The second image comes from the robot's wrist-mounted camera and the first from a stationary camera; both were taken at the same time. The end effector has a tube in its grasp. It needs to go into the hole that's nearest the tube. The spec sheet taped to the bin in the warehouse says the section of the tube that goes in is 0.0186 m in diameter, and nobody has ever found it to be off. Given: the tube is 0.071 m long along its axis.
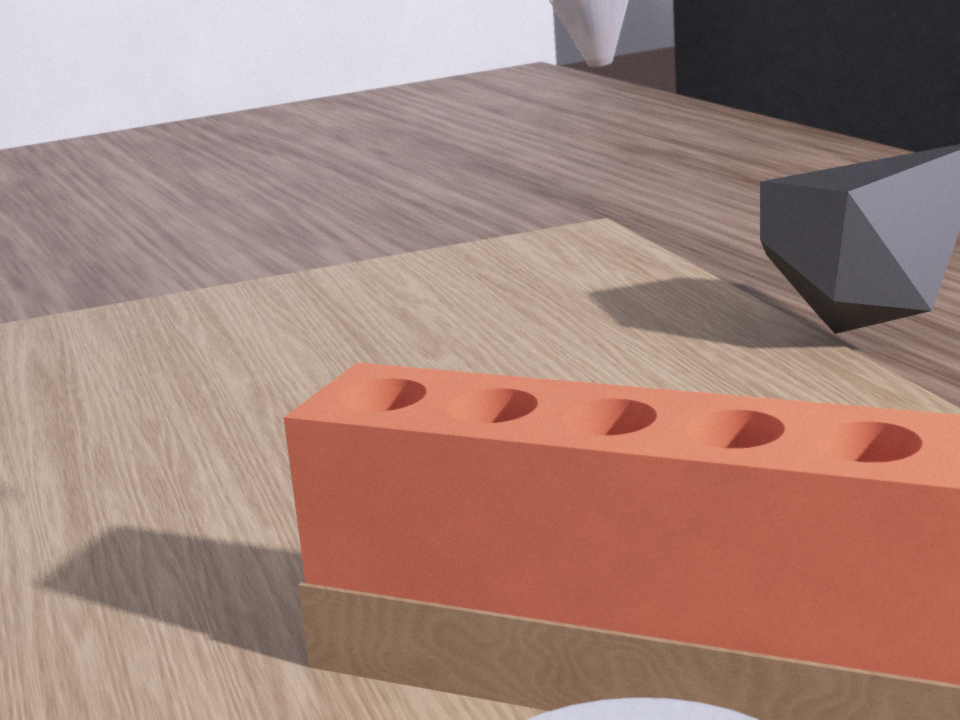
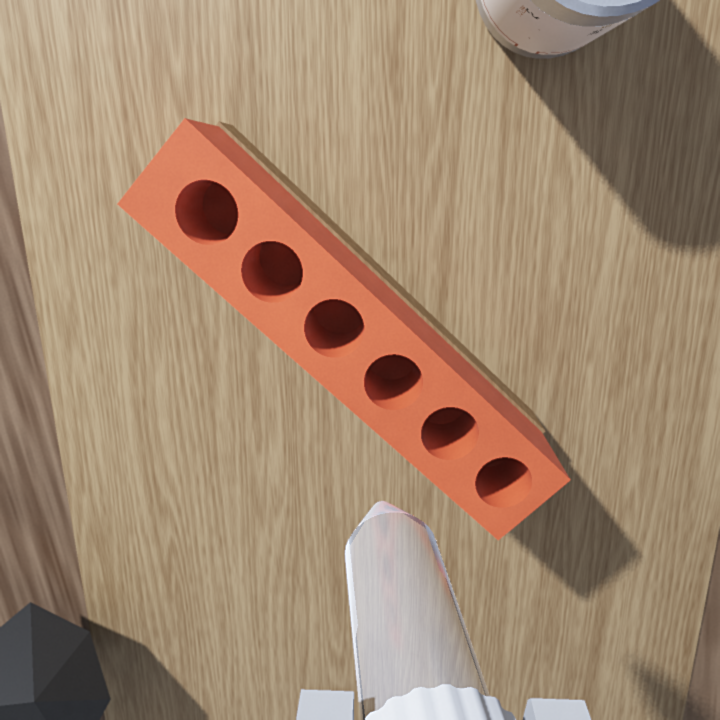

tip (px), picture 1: (600, 63)
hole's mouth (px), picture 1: (609, 416)
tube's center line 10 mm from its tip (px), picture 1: (593, 13)
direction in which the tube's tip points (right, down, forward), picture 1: [0.18, 0.90, 0.39]
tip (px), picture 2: (382, 510)
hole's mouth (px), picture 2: (393, 382)
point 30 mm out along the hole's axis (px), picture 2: (395, 417)
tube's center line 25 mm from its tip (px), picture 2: (397, 579)
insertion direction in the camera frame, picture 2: [0.03, -0.30, 0.95]
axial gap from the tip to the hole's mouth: 7.36 cm
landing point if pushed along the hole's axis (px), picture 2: (381, 394)
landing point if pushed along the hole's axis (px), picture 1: (617, 406)
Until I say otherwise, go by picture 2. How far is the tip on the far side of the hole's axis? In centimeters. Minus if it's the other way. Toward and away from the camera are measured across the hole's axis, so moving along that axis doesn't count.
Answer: 0.44
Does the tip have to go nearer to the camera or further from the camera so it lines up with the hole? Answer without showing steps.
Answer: nearer
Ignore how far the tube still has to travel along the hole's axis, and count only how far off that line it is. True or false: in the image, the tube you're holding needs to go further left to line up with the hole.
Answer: False
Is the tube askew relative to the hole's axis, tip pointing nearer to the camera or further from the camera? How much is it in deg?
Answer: 1 degree further
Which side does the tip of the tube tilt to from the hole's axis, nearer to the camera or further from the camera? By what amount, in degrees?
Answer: 1 degree further
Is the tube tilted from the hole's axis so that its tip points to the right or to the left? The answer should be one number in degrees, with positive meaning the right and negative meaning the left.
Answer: -6
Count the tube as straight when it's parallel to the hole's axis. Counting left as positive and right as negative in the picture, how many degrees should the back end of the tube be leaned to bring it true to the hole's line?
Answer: 6°
